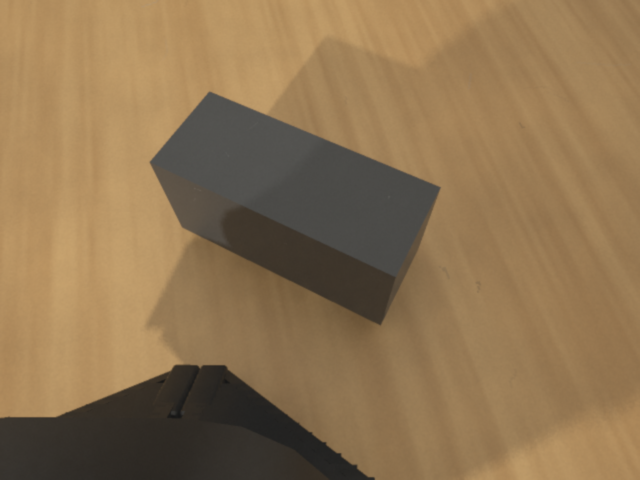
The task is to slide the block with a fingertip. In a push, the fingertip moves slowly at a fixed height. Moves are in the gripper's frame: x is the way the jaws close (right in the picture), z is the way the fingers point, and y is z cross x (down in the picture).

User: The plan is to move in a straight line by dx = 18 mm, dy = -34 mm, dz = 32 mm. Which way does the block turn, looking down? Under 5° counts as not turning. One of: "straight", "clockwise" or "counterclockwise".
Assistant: clockwise
